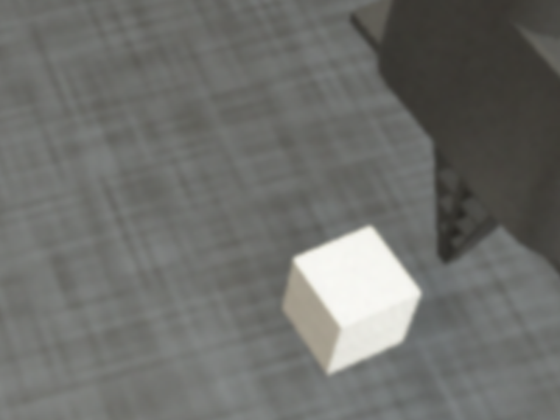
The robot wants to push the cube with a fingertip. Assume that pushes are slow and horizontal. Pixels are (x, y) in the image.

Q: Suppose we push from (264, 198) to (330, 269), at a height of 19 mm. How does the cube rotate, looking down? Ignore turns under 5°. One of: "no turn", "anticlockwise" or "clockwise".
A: no turn
